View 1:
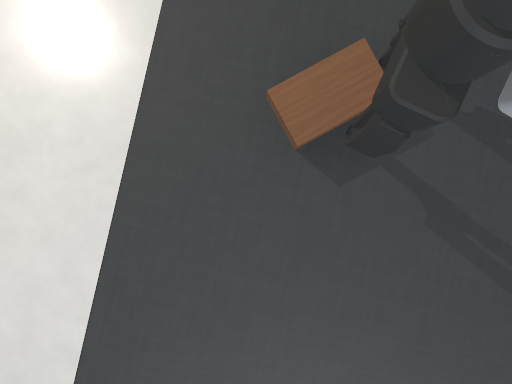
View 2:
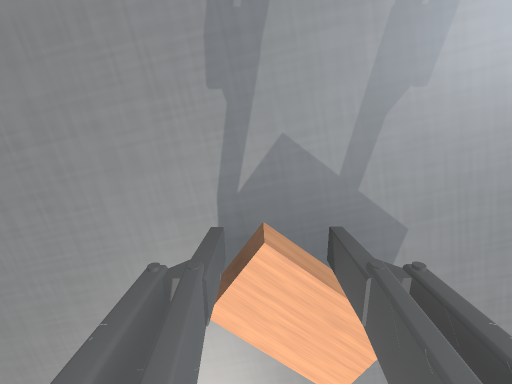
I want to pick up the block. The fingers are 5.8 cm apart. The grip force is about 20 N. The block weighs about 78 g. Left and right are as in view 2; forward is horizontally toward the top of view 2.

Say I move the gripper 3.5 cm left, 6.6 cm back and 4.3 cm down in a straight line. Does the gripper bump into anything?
Yes
